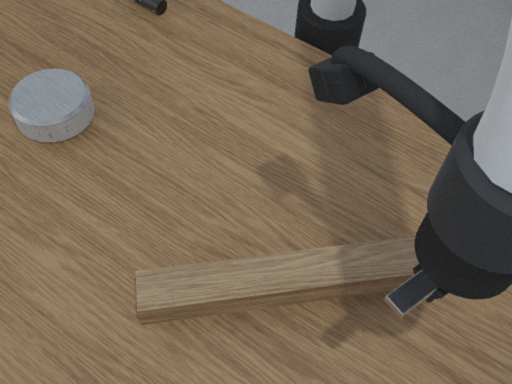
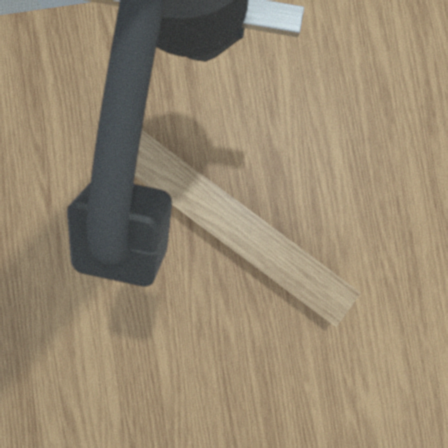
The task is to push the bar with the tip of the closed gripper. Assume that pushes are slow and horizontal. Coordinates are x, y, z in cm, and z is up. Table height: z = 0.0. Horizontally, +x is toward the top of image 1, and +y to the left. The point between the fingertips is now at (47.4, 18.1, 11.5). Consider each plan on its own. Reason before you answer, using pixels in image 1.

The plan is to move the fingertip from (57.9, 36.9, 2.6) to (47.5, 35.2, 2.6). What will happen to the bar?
Center of mass: (289, 278)
Path: (185, 228) to (196, 337)
Looking along the push, its line passes 8.8 cm right of the center of mass.
Pushing on the right turns it counterclockwise.
Answer: It slides, and turns counterclockwise by about 25° (seen from above).

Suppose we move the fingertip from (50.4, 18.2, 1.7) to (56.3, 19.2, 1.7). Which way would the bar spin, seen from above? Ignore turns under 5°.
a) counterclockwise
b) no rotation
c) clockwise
Center of mass: (289, 278)
Path: (393, 311) to (374, 250)
Looking along the push, its line passes 8.4 cm right of the center of mass.
Pushing on the right turns it counterclockwise.
Answer: a

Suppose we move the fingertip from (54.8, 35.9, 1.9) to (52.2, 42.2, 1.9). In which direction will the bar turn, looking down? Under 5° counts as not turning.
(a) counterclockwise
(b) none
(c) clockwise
Center of mass: (289, 278)
Path: (194, 261) to (120, 286)
Looking along the push, its line passes 4.6 cm right of the center of mass.
The fingertip meets that side 77° from head-on, so it slides along it, and the force ends up near the center of mass.
Answer: b
